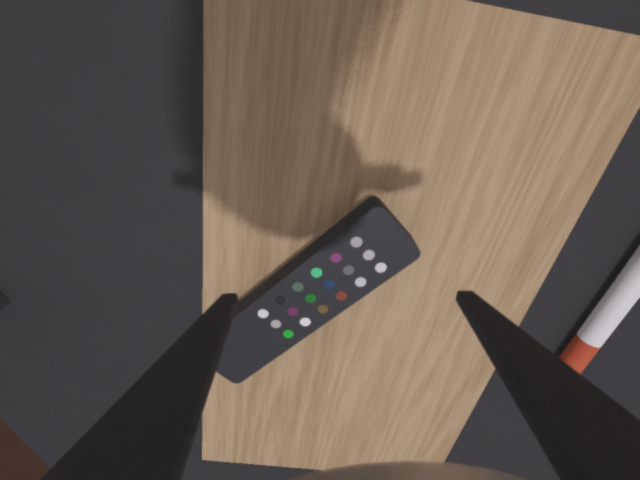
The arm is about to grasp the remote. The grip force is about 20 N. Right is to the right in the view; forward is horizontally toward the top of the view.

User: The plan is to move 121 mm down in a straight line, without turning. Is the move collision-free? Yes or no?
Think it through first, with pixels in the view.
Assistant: Path of the gripper's tip: (347, 296) to (332, 188)
Height above the table: 98 mm to -23 mm
After 99 mm, a finger hits the table at (397, 197).
Answer: No
